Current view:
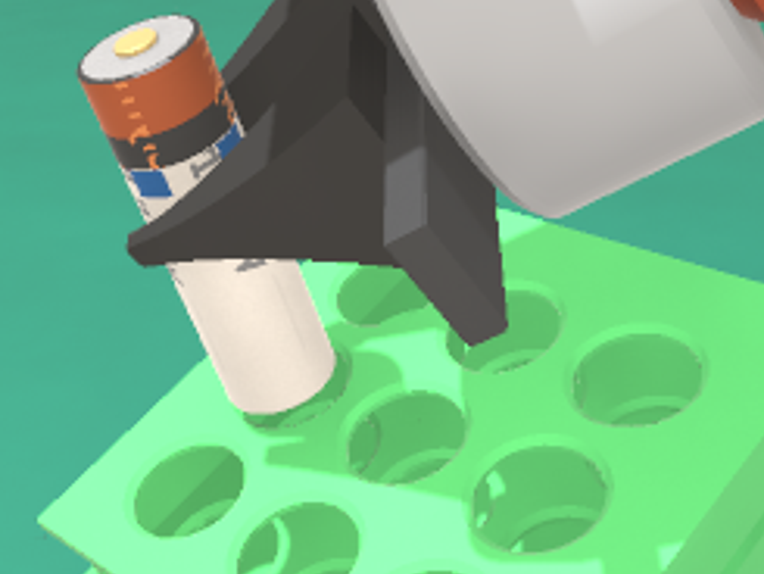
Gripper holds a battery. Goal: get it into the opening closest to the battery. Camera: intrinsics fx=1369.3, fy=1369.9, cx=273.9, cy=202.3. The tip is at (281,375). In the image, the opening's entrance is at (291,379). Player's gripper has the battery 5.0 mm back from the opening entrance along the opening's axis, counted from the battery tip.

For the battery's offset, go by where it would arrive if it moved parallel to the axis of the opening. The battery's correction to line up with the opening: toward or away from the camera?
Away

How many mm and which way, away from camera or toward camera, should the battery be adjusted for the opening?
4 mm away from the camera.

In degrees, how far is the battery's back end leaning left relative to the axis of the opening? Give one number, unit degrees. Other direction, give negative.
-1

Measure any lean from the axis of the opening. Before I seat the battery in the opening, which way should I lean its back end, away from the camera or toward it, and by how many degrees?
Toward the camera, by 4 degrees.

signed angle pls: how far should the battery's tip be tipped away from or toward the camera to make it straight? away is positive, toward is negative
+4°

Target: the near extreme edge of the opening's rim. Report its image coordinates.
(307,414)

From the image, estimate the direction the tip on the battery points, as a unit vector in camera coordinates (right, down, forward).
[0.33, 0.80, 0.50]

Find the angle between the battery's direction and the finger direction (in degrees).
74°

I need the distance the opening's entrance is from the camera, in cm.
25.9 cm

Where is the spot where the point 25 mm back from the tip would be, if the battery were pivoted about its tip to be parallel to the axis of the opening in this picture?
(234,274)

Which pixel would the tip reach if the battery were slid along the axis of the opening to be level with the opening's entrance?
(290,393)
